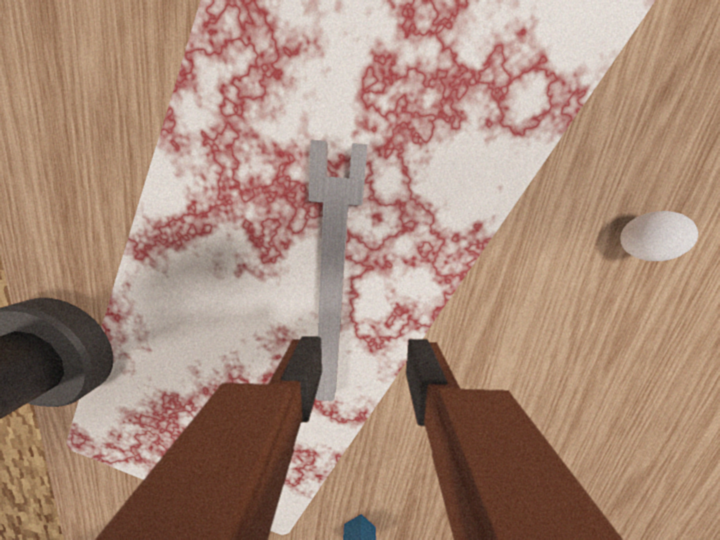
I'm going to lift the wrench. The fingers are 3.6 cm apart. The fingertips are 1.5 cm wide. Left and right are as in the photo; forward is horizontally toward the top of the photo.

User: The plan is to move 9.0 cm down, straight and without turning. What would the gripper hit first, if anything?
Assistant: The wrench

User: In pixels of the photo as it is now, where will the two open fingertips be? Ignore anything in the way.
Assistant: (341, 287) and (388, 288)

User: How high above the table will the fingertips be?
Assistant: -0.2 cm
